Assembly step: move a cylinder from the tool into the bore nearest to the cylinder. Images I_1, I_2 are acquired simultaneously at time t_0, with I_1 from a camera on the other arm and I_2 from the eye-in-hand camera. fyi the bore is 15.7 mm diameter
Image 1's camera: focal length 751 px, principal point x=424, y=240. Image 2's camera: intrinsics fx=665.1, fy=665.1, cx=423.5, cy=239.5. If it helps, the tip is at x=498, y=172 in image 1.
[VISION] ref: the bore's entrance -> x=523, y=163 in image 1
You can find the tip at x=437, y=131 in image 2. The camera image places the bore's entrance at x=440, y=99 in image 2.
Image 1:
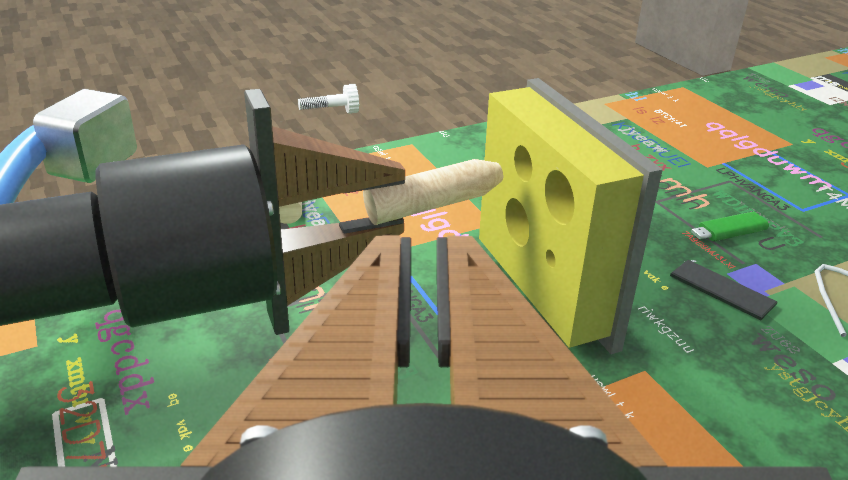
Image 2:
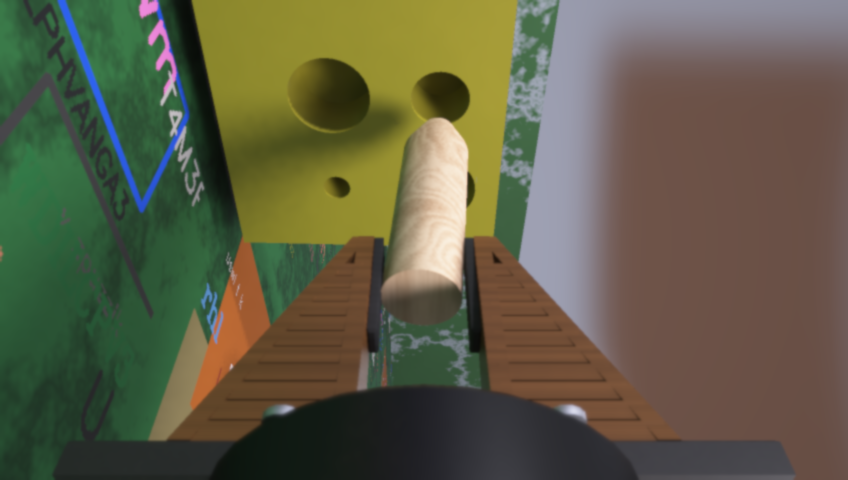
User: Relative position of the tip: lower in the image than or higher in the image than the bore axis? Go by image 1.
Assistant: Lower

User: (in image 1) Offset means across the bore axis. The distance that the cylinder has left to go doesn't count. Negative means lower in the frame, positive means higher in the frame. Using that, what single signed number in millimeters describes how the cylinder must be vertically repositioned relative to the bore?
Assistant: +1.6 mm

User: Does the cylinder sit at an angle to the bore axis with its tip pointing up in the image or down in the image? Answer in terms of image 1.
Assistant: Up

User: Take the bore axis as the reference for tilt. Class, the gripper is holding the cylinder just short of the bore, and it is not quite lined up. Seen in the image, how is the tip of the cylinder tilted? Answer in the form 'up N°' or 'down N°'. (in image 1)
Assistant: up 3.4°

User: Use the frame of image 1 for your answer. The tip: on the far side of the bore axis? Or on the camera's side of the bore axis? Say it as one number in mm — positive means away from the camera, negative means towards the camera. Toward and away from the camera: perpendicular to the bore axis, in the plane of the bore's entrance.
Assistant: -1.7

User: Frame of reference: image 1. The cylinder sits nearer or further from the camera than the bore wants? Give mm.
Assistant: Nearer, 1.7 mm.
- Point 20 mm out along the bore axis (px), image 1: x=480, y=171
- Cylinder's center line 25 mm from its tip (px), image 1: x=444, y=186
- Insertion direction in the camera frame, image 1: [0.93, -0.20, 0.32]
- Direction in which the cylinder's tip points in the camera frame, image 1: [0.91, -0.26, 0.32]
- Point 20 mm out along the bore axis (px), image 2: x=440, y=139
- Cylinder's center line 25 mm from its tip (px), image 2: x=431, y=193
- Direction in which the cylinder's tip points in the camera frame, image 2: [0.07, -0.67, 0.74]
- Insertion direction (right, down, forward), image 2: [0.02, -0.65, 0.76]
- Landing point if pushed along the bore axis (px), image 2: x=438, y=106
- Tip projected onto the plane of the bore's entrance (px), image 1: x=525, y=167
